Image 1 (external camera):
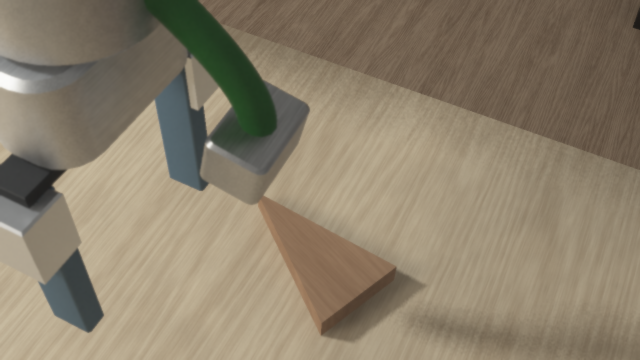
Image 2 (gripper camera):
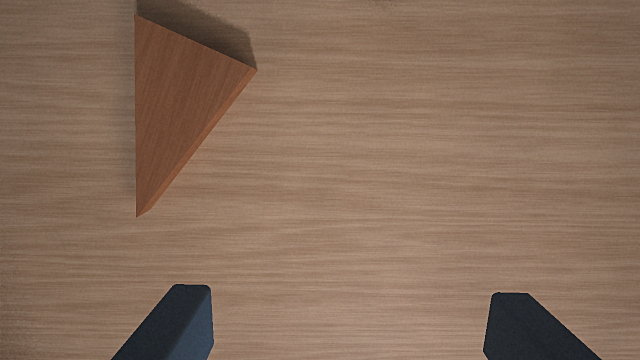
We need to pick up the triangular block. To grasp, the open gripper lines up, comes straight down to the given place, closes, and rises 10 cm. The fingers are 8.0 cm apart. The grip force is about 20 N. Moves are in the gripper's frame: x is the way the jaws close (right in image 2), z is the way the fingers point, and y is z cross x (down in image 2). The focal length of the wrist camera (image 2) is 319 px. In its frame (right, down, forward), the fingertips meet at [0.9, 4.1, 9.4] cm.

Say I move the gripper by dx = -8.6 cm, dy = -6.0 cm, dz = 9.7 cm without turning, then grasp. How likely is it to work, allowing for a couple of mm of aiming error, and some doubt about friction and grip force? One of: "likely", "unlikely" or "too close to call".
likely

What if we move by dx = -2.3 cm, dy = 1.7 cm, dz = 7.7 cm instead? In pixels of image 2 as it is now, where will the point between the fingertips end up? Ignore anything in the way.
[293, 253]

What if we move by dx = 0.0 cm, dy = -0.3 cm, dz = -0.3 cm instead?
[350, 315]

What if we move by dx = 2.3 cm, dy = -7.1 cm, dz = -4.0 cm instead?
[588, 27]
